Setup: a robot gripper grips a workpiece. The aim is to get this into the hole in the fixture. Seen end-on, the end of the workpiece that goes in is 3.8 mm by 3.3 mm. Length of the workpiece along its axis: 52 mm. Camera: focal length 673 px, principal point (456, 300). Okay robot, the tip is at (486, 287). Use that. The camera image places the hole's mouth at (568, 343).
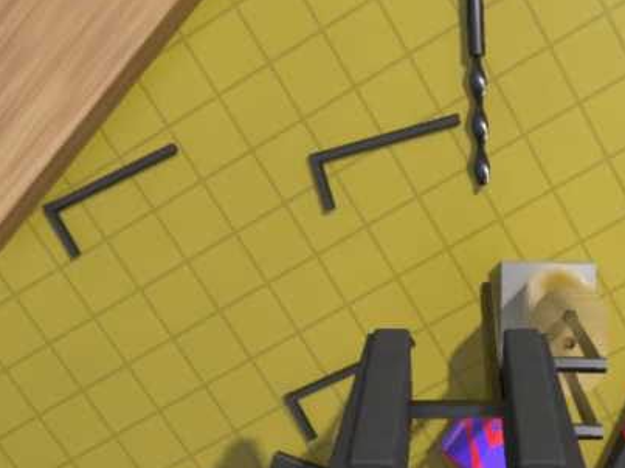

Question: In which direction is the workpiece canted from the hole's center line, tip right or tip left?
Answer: Left
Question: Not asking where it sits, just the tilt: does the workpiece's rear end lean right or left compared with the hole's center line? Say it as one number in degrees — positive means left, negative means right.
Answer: -2
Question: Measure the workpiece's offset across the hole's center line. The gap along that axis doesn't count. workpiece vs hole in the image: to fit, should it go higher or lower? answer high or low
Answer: low
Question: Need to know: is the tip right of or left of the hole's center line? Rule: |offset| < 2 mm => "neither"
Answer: Left
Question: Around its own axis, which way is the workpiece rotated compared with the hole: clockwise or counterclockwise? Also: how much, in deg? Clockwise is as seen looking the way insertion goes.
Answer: Can't tell exactly from this view: probably between 4 degrees clockwise and 25 degrees counterclockwise. I'd look again from closer, or from another side.
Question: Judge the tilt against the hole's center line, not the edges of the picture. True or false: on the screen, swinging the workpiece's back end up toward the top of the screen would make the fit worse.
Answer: False
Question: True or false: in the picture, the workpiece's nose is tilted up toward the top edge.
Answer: True
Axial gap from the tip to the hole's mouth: 19.1 mm
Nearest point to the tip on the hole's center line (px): (578, 362)
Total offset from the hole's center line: 32.2 mm
